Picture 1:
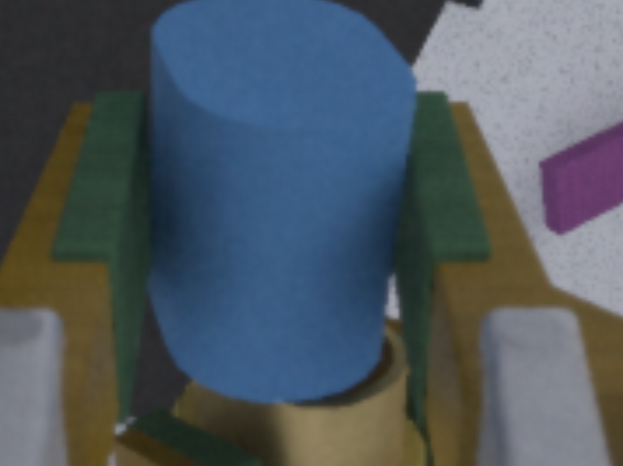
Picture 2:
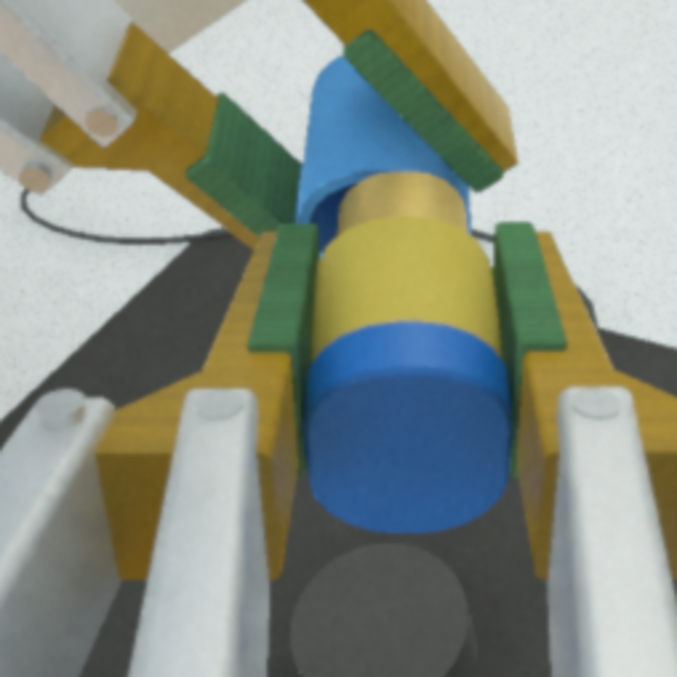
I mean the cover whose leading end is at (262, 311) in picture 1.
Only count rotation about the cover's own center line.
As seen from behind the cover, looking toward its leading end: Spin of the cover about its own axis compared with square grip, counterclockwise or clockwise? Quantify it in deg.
counterclockwise, 16.0°
